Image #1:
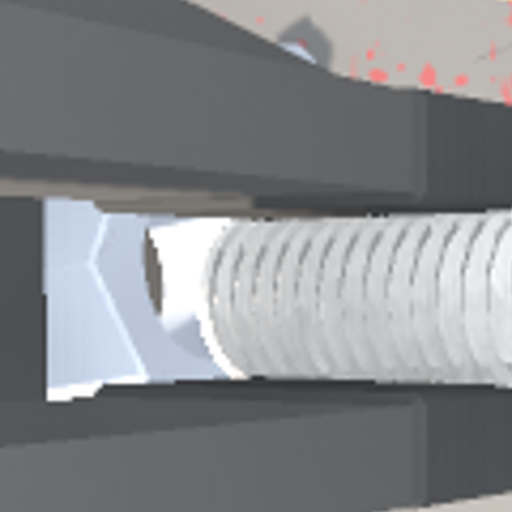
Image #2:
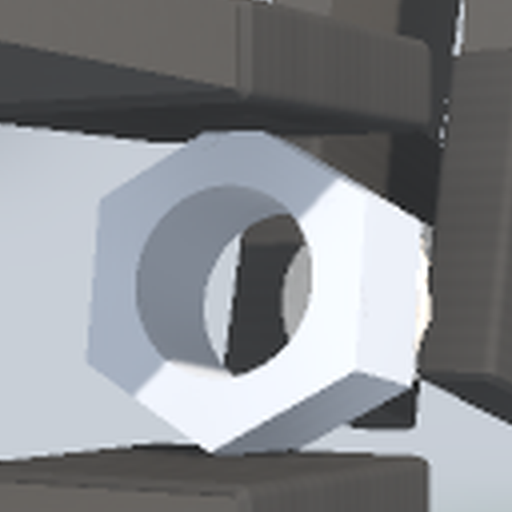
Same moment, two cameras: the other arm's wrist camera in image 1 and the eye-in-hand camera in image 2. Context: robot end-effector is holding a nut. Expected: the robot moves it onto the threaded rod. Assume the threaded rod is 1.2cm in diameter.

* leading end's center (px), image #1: [210, 265]
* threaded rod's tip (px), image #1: [263, 297]
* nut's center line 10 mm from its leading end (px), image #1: [102, 279]
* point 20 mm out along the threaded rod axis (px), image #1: [76, 297]
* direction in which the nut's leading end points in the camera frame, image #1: [0.79, -0.09, -0.60]
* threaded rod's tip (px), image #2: [350, 303]
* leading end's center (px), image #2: [287, 303]
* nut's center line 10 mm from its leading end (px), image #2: [223, 281]
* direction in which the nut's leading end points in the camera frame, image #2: [0.46, 0.17, 0.87]
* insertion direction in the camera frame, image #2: [0.54, 0.02, 0.84]
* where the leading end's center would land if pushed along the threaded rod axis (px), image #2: [323, 302]
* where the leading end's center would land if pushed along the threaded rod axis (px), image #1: [262, 264]

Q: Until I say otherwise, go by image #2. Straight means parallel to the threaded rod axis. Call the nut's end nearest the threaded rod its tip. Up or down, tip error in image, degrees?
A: Down 8°

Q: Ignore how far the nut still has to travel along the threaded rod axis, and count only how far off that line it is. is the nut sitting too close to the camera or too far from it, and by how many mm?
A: too far from the camera, 2.2 mm

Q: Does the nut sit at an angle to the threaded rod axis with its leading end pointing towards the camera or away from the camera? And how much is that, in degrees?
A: 5° away

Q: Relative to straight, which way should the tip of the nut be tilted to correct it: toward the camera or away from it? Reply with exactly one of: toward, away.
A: toward
